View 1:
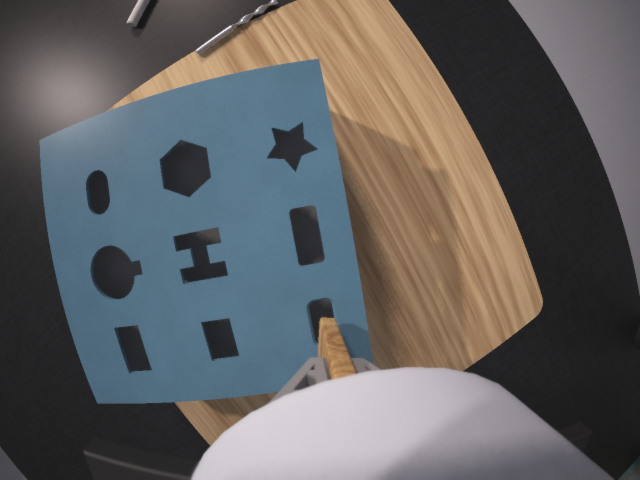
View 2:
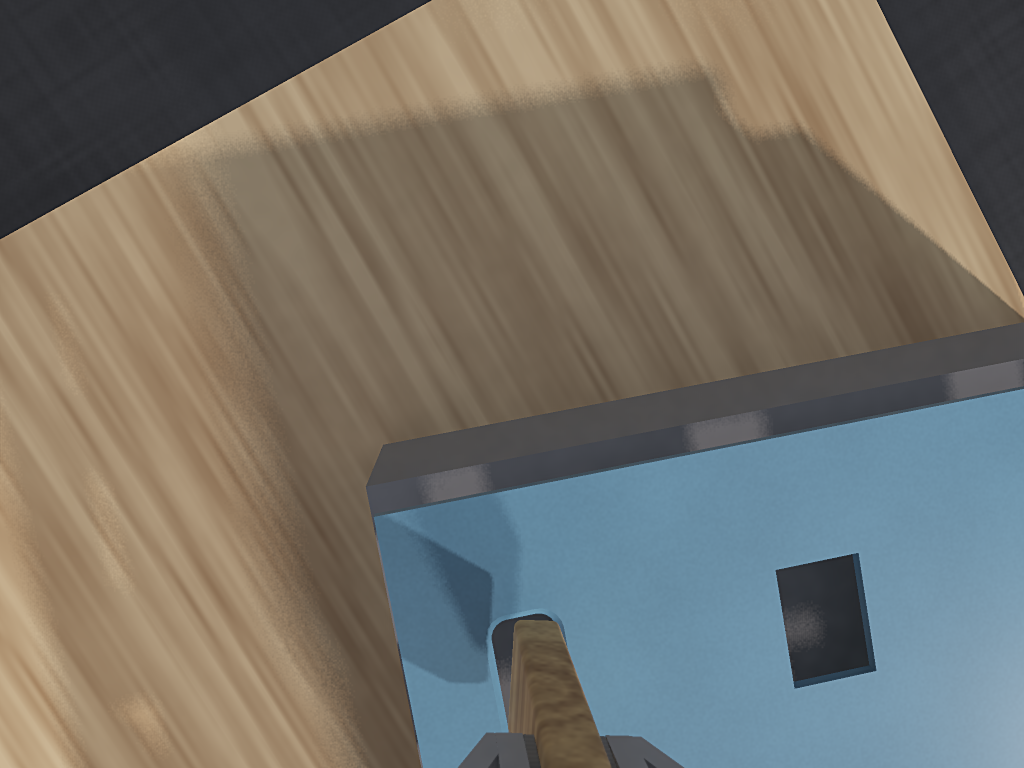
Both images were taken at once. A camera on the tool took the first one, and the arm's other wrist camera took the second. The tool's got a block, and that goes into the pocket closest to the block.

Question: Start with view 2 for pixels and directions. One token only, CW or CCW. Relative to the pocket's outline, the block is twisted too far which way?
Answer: CW
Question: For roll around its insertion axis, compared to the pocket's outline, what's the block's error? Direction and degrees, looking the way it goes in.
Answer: Clockwise 14°
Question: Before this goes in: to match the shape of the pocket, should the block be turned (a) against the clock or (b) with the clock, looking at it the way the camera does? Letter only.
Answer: a
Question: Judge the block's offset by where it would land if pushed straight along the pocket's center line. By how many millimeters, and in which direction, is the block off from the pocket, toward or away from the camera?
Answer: 4.0 mm toward the camera
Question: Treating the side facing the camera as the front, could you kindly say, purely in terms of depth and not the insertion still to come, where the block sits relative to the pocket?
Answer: In front of it
